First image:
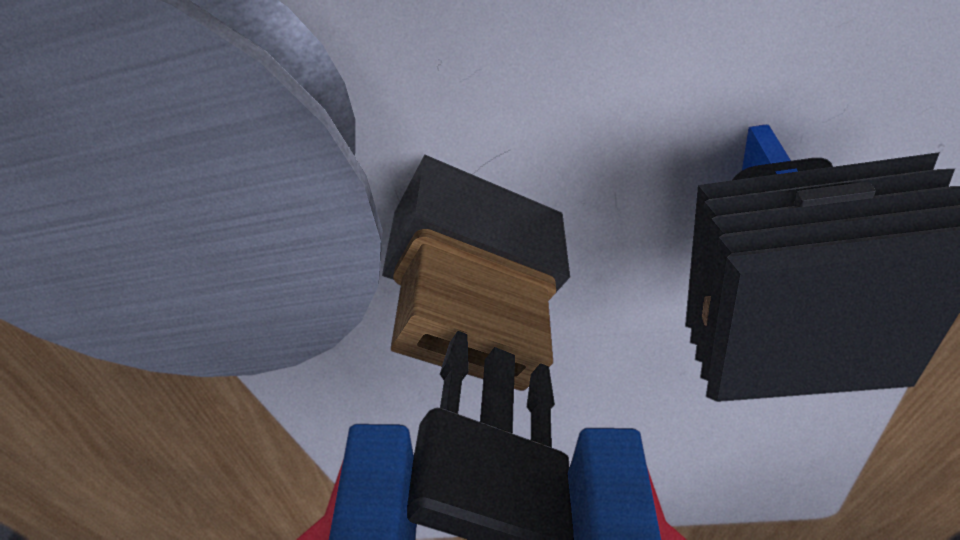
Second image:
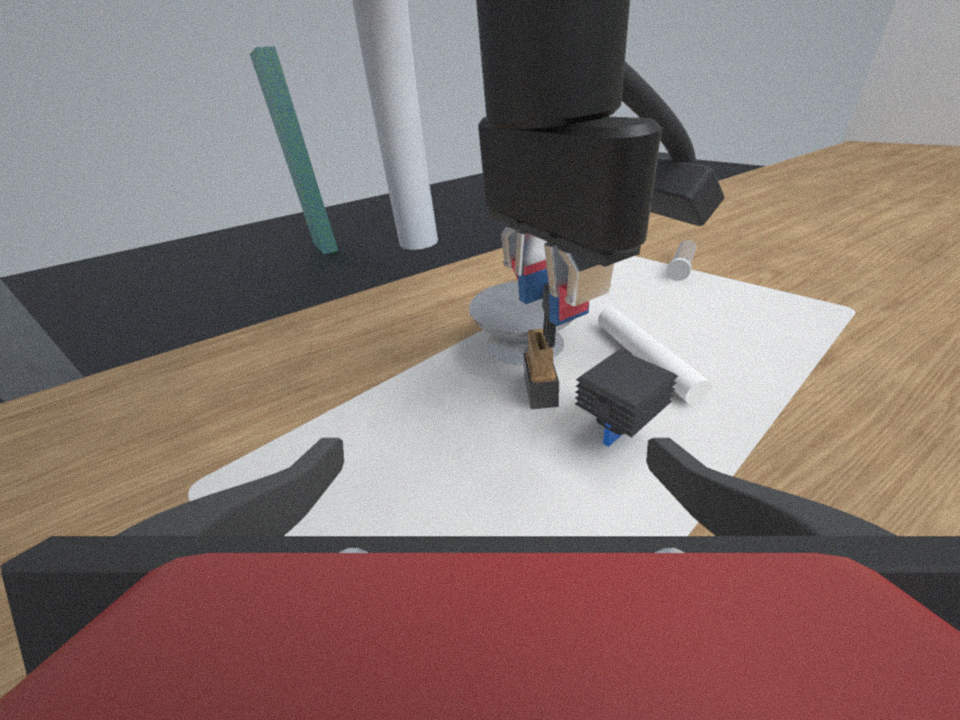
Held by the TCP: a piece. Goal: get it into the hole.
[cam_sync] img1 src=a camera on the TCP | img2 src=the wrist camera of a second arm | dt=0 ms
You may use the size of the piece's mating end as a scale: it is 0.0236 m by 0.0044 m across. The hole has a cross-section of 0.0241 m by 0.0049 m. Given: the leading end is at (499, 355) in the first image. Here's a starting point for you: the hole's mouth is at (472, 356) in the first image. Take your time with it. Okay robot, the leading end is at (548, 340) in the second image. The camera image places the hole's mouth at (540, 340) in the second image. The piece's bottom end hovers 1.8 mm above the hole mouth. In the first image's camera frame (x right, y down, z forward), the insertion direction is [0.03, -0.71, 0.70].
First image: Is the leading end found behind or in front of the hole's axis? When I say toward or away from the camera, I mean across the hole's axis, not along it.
in front
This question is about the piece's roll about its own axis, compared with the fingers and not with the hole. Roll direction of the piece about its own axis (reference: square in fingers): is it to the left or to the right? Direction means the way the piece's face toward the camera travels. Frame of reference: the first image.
right
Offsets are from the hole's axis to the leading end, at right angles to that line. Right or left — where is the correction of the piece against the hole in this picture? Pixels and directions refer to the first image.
Left
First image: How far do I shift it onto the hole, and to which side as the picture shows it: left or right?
5.7 mm to the left
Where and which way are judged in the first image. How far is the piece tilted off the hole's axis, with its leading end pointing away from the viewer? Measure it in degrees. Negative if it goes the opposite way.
+6
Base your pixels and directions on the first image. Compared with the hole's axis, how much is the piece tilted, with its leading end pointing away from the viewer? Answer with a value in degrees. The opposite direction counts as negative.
+6
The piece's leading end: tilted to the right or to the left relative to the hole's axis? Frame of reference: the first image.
right
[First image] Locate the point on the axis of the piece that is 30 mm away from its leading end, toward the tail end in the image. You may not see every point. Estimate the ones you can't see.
(492, 491)
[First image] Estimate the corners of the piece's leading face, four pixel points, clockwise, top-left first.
(457, 330), (550, 366), (539, 378), (448, 343)
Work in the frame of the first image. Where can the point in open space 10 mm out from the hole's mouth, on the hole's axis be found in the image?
(470, 397)
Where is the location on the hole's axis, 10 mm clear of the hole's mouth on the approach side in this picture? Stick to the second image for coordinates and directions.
(540, 328)
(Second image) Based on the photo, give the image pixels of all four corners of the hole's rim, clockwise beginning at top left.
(534, 332), (540, 331), (546, 349), (539, 350)
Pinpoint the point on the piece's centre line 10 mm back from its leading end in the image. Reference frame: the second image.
(549, 327)
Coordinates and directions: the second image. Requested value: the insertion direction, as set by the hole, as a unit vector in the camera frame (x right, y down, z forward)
[0.09, 0.81, 0.58]
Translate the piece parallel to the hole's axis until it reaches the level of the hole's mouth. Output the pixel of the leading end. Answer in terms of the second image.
(548, 342)
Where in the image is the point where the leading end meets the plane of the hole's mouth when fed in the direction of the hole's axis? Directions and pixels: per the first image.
(499, 348)
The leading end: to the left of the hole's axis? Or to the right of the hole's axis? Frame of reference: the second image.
right
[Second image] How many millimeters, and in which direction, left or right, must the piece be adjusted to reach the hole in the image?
5.8 mm, left
